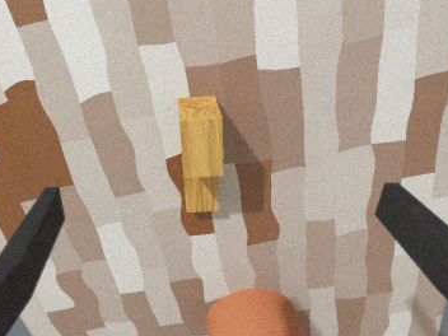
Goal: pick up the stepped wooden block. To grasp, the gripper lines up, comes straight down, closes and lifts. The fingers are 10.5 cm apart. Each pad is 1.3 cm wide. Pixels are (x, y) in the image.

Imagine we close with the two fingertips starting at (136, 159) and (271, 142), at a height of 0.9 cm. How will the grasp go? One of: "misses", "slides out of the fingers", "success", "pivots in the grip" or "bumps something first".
success
